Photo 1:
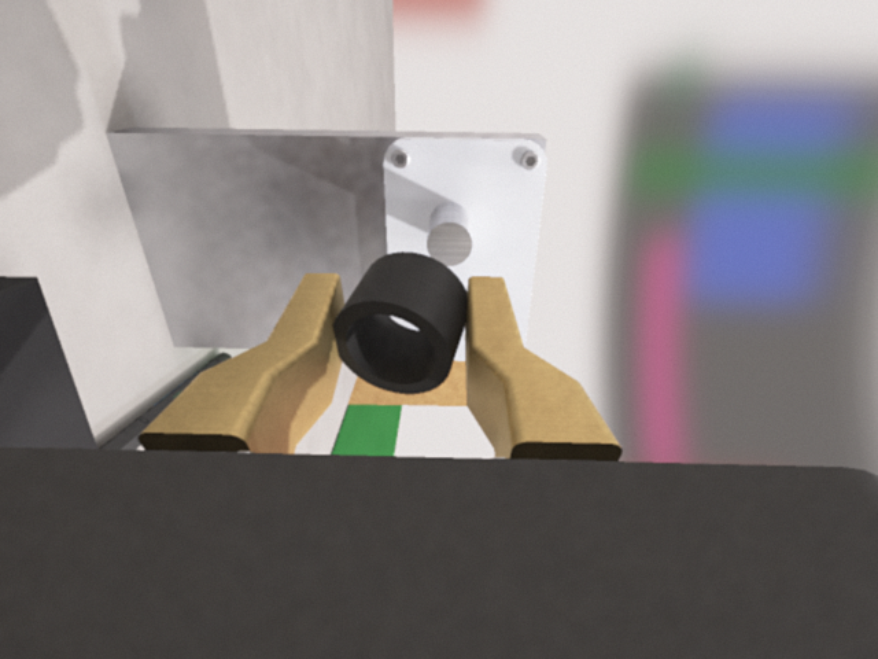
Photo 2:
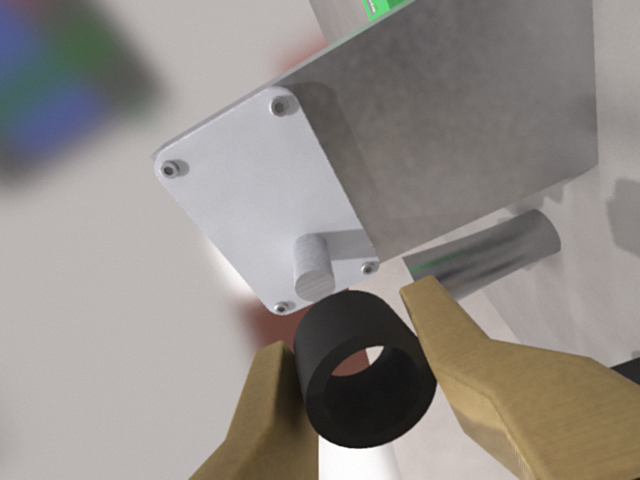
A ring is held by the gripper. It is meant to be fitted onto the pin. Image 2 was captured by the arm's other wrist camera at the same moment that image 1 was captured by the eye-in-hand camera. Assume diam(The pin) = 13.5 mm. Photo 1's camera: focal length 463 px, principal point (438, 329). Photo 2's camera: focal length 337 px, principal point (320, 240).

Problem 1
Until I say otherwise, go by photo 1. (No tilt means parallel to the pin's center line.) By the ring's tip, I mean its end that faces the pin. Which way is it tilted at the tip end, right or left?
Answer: right
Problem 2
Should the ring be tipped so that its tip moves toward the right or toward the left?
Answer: Its tip should move toward the left.
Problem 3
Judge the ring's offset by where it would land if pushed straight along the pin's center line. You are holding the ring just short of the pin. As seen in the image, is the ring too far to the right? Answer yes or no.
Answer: No
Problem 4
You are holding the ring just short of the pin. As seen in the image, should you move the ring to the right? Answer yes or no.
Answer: Yes
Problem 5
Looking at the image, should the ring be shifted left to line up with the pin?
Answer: No
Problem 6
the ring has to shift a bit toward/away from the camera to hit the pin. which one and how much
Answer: toward, 4.1 mm
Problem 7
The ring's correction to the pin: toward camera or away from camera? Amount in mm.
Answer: Toward camera, 4.1 mm.
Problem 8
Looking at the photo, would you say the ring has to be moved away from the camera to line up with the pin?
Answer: No
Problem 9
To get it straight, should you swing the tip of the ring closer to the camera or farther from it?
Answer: farther
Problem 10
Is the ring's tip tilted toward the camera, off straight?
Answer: Yes.
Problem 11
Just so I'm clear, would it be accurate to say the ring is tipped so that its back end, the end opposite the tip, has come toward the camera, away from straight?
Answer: No
